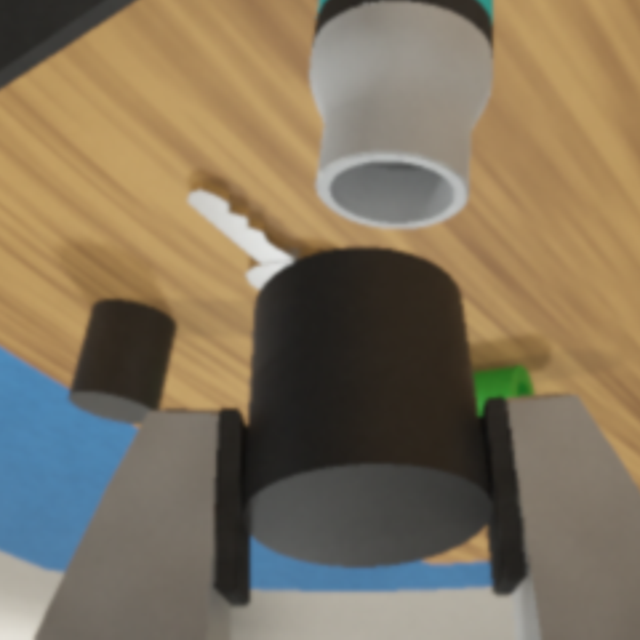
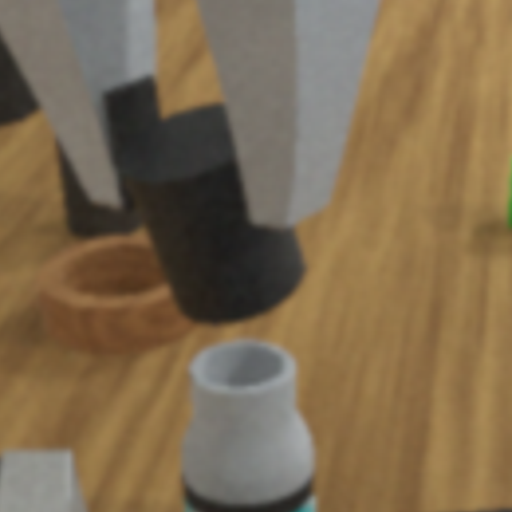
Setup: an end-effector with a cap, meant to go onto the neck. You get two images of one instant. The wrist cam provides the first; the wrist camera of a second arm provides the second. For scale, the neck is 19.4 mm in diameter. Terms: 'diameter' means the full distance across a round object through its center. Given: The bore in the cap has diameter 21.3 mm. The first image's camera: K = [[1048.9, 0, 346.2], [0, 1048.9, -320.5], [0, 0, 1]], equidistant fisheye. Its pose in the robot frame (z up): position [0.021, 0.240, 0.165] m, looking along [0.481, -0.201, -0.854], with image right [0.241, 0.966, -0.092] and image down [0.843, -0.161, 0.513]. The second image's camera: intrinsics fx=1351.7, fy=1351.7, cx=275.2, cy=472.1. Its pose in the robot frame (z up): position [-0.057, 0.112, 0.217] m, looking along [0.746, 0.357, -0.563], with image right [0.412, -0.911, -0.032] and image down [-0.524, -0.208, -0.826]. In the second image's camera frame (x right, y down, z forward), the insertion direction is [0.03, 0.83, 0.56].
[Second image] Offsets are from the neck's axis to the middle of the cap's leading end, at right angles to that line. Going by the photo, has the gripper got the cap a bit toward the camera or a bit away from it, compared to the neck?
A bit toward the camera, 3.5 mm.

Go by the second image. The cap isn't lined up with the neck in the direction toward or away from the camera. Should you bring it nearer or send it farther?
Farther

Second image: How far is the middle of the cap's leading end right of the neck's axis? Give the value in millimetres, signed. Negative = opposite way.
0.5

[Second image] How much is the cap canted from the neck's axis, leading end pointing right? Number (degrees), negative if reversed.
14.2

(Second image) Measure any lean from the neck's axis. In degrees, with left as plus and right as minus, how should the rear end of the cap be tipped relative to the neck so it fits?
-14.2°

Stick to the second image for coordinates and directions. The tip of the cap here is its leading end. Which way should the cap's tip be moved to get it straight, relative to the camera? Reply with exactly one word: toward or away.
toward

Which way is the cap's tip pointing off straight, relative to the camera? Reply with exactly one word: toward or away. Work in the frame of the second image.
away
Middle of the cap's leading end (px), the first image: [358, 310]
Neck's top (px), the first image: [392, 193]
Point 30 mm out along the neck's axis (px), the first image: [373, 410]
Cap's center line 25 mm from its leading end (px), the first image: [366, 492]
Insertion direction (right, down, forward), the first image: [0.09, -0.51, 0.85]
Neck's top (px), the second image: [242, 365]
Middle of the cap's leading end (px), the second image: [240, 284]
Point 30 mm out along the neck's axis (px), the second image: [233, 213]
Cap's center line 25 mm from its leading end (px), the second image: [196, 159]
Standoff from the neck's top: 18.1 mm
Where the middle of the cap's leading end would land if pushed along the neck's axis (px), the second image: [245, 374]
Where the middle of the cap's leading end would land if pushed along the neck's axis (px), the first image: [371, 183]

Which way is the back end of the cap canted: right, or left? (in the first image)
It's canted right.
